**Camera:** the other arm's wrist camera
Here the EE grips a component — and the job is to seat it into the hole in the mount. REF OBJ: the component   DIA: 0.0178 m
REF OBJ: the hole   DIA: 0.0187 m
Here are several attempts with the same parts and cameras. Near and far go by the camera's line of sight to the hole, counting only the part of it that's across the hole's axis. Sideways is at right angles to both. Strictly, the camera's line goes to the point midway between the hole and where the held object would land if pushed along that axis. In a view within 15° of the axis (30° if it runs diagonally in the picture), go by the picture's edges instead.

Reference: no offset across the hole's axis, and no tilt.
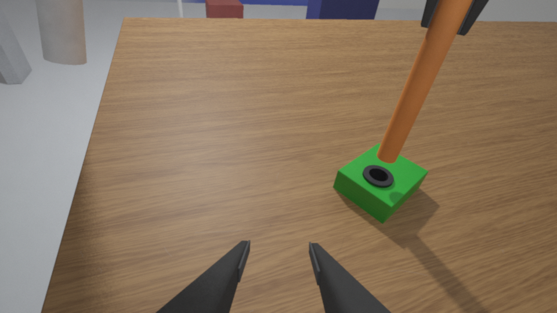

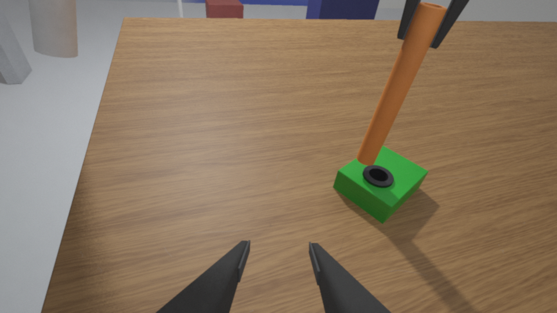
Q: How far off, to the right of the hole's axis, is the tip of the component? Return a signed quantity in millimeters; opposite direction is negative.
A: -17
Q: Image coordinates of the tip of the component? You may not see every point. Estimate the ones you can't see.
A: [365, 159]
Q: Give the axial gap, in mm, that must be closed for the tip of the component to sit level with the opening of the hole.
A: 11 mm

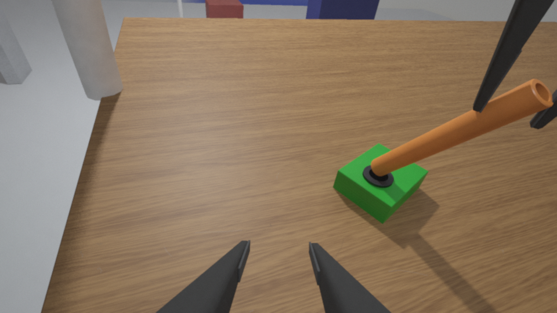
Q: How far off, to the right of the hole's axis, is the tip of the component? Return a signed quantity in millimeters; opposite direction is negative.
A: -3
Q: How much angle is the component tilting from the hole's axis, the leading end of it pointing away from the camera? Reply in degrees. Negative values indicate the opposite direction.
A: 16
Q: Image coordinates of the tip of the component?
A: [378, 167]
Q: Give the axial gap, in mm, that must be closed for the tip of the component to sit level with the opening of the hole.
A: 5 mm

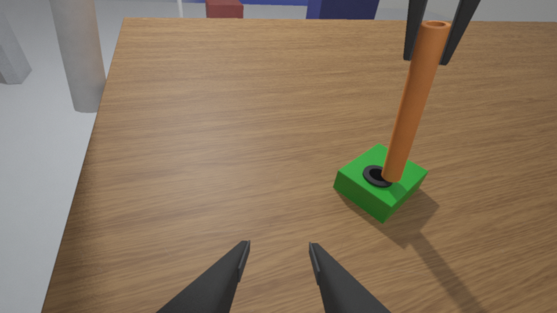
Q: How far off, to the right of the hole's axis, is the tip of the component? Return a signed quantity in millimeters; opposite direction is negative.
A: 11
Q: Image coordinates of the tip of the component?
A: [391, 175]
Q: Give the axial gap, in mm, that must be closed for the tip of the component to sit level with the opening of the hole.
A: 4 mm

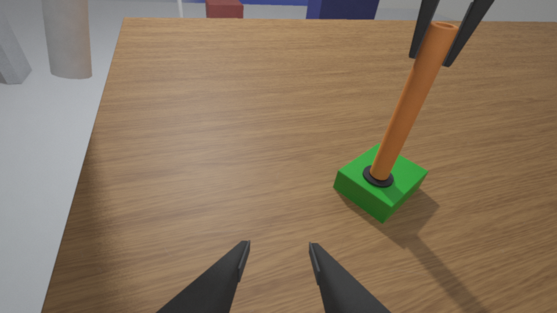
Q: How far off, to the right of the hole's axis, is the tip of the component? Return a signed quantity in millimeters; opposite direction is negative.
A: 0
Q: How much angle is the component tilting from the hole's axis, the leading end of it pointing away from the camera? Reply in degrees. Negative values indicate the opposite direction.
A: 0
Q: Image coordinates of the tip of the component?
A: [379, 173]
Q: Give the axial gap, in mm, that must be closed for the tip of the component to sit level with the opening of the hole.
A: 1 mm

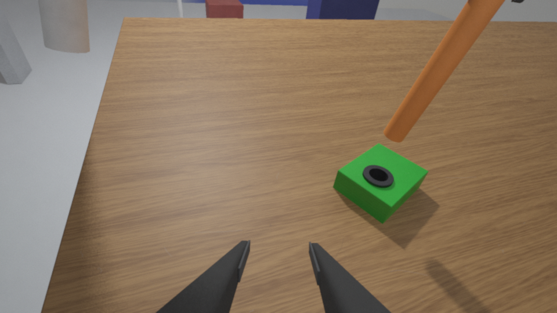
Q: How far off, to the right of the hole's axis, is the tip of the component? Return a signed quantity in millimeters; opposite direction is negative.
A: -2
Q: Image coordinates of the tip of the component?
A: [393, 135]
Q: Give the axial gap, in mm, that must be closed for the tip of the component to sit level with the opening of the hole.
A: 46 mm

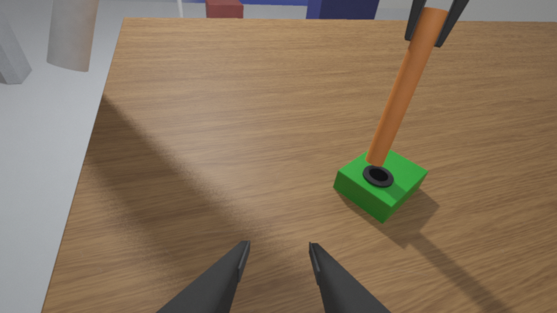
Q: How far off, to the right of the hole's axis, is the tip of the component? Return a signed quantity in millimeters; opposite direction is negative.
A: -9
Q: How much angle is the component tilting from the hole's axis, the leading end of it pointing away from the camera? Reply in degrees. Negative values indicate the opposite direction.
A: -12
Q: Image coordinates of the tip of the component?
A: [374, 161]
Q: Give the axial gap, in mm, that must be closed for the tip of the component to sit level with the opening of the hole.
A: 8 mm
